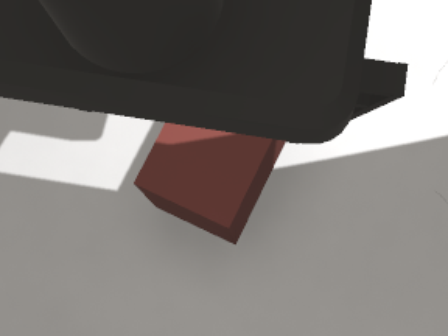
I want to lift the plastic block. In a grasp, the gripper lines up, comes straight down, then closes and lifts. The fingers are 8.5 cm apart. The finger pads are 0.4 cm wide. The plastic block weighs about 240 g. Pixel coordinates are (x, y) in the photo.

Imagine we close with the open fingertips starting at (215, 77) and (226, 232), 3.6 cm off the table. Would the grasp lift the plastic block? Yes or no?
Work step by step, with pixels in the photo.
Way in: a finger hits the plastic block at (218, 223).
Answer: No
